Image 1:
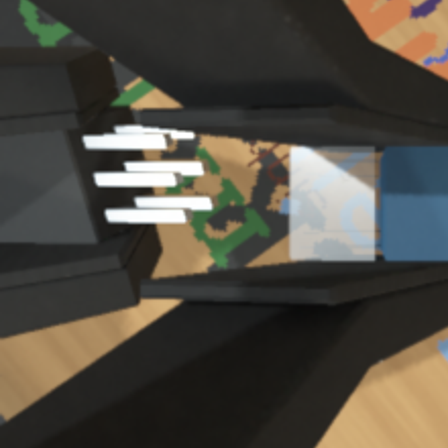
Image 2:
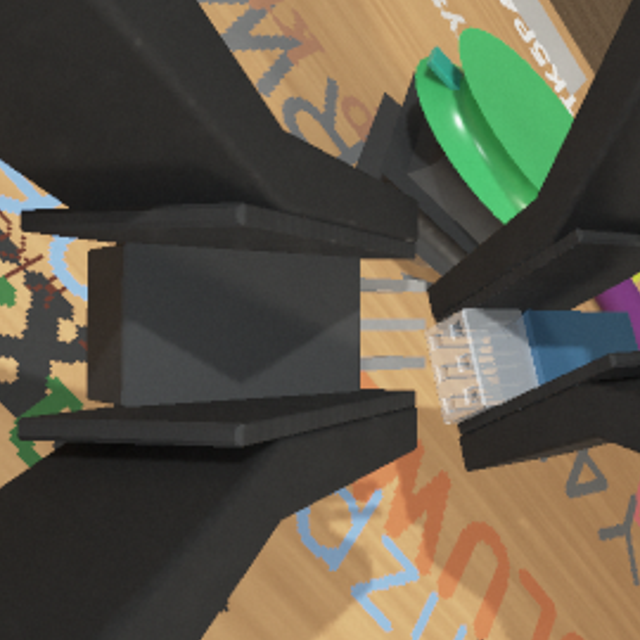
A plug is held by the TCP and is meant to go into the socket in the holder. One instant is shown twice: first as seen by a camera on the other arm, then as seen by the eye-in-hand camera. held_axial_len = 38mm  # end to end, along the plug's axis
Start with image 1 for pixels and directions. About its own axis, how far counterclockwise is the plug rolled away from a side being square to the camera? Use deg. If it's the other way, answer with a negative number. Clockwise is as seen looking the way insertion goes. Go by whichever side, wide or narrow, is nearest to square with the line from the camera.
-17
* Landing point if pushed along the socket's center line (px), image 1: [278, 171]
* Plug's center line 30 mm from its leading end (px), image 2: [182, 324]
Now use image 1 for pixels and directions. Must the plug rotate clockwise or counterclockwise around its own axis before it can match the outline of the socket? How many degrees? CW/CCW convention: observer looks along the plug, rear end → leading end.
Counterclockwise, 19 degrees
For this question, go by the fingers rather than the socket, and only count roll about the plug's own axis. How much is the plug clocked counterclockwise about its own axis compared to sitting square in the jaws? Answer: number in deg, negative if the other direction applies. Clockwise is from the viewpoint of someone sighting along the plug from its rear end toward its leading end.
0
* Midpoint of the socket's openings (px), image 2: [452, 367]
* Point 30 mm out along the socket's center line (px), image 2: [264, 375]
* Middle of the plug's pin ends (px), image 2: [410, 324]
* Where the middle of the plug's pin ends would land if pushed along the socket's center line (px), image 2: [477, 324]
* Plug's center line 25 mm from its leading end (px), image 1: [24, 172]
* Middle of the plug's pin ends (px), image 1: [192, 172]
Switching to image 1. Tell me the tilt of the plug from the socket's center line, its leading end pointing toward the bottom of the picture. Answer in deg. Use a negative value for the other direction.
0
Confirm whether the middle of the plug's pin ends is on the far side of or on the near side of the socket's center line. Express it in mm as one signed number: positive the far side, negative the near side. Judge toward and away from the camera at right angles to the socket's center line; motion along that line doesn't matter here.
-7.3
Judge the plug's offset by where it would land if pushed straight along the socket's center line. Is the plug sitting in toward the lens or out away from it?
in
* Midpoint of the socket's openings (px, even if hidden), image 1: [309, 203]
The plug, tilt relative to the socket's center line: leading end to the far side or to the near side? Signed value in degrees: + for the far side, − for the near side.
-2
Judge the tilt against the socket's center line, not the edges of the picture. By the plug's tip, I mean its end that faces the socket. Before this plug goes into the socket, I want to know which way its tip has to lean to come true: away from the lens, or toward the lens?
Away from the lens
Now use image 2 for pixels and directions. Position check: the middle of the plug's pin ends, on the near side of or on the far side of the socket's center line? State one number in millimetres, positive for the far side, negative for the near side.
-5.8
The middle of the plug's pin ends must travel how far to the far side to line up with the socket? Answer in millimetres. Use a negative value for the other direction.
5.8
